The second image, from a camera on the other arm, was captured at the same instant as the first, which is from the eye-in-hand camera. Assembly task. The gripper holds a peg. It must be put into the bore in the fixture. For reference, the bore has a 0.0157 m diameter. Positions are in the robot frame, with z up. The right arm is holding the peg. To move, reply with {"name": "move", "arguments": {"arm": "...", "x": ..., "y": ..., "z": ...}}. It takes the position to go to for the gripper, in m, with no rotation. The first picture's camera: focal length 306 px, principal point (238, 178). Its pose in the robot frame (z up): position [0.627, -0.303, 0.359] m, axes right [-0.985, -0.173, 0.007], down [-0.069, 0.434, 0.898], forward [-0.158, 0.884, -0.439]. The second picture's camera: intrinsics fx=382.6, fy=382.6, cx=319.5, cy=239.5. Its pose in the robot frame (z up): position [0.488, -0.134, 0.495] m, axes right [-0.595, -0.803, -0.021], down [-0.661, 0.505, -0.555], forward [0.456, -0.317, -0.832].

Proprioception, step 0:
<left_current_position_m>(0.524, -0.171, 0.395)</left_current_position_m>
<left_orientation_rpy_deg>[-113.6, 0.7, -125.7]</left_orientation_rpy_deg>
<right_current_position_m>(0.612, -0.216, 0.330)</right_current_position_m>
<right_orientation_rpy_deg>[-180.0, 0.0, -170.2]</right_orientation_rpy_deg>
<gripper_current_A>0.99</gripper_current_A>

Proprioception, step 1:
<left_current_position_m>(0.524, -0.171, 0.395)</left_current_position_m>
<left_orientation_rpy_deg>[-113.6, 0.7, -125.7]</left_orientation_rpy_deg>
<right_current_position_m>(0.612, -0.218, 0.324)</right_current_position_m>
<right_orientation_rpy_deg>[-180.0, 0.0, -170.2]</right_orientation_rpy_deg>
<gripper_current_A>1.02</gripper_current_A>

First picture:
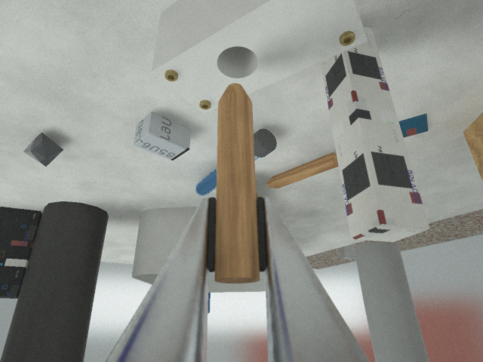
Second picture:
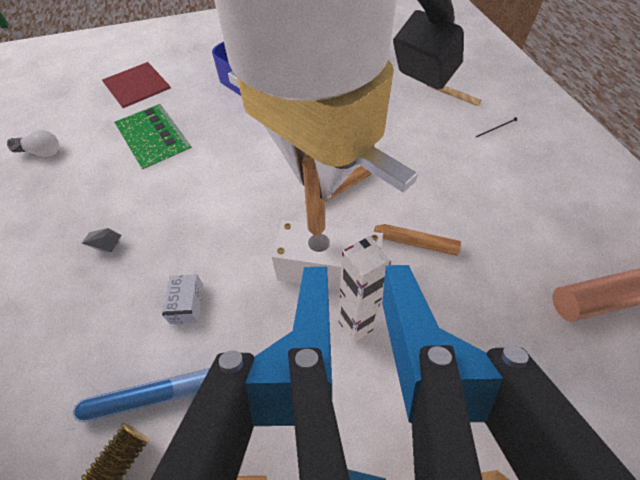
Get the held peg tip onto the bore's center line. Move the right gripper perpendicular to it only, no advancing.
{"name": "move", "arguments": {"arm": "right", "x": 0.611, "y": -0.219, "z": 0.324}}
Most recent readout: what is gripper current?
1.02 A
